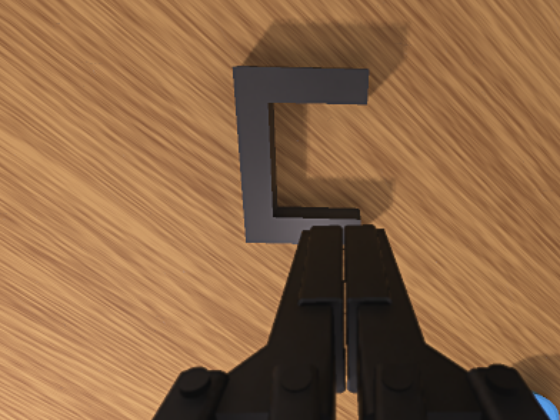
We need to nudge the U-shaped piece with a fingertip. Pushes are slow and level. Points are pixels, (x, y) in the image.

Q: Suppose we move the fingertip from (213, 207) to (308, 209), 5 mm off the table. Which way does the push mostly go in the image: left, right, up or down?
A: right

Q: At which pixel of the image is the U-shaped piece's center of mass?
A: (288, 159)

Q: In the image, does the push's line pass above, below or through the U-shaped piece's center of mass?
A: Below it

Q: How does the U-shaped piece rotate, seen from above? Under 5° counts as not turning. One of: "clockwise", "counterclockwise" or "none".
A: counterclockwise
